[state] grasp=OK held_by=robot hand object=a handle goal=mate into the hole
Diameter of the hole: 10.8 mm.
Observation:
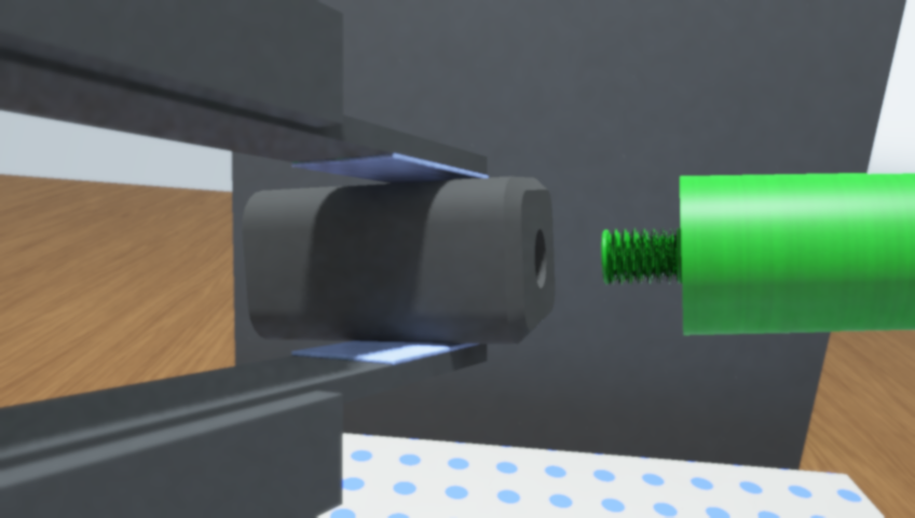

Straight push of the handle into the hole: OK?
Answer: Yes. It's lined up and straight, so slide it straight in.

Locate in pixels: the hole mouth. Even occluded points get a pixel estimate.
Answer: (540, 258)

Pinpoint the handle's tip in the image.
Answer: (604, 257)

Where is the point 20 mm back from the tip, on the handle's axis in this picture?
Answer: (726, 254)

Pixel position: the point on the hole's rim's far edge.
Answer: (546, 258)

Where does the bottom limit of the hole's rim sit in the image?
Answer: (541, 288)

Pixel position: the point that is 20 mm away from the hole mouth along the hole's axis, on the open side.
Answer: (655, 256)

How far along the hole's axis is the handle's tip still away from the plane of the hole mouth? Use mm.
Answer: 11 mm

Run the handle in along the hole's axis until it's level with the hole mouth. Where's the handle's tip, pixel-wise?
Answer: (540, 258)

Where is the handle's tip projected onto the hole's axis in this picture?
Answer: (604, 257)
